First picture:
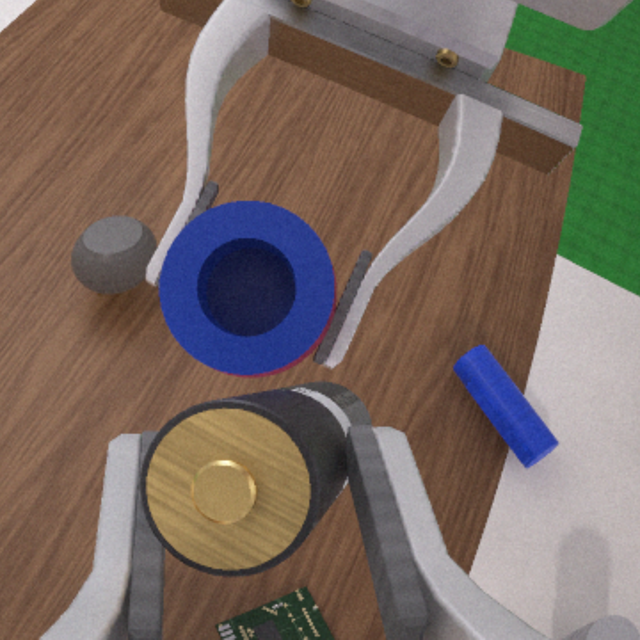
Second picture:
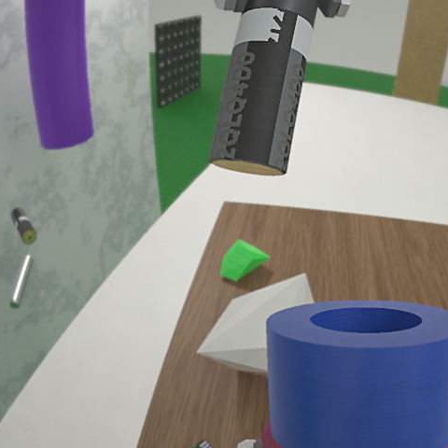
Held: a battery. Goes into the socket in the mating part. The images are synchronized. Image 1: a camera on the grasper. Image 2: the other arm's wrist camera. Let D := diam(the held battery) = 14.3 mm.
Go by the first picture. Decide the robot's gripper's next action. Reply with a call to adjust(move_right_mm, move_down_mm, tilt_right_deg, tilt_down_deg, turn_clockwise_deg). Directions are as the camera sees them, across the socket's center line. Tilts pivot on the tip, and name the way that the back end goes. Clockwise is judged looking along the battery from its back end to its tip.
adjust(-11.1, -21.8, 10, 2, 0)
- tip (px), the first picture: (320, 432)
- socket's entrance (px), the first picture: (246, 287)
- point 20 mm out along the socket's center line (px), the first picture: (238, 278)
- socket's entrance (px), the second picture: (366, 318)
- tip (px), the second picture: (247, 168)
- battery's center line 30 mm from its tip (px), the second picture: (276, 23)
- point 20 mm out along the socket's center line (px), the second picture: (366, 181)
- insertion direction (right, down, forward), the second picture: [0.01, 0.99, 0.14]
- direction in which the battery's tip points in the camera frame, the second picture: [-0.16, 0.98, 0.10]
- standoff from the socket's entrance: 24.1 mm
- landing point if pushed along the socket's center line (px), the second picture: (250, 301)
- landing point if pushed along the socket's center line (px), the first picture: (314, 415)

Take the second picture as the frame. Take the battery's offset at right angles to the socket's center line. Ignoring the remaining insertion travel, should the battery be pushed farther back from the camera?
No.

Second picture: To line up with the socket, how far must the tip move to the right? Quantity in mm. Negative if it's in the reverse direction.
19.0

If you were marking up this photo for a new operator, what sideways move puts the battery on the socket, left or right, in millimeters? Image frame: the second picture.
Right, 19.0 mm
